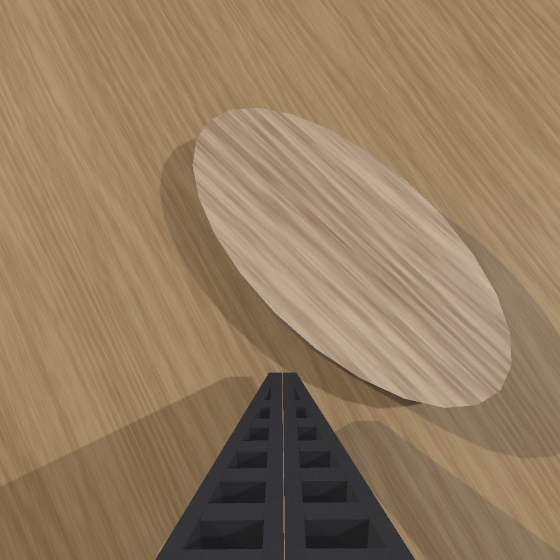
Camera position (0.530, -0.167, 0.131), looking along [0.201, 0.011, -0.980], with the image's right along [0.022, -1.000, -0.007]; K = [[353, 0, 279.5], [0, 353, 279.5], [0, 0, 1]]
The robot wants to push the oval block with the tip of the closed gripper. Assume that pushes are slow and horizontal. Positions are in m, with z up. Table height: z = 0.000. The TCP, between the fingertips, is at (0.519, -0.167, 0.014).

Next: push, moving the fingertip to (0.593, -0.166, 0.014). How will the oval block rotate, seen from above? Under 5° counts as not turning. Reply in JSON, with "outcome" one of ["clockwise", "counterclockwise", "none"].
{"outcome": "clockwise"}
